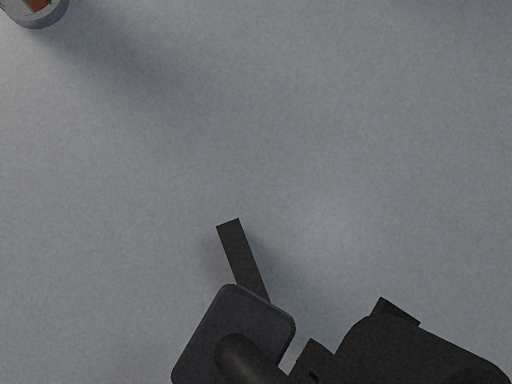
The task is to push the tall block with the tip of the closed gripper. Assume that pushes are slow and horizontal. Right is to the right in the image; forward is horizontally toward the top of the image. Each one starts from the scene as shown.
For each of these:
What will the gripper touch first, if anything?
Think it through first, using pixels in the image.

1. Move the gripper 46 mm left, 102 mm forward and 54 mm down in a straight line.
Path of the gripper's tip: (302, 362) to (232, 205)
Height above the table: 110 mm to 56 mm
After 93 mm, a finger hits the tall block at (249, 246).
Answer: The tall block

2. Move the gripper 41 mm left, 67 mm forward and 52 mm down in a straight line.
Path of the gripper's tip: (302, 362) to (237, 253)
Height above the table: 110 mm to 58 mm
After 72 mm, a finger hits the tall block at (256, 277).
Answer: The tall block
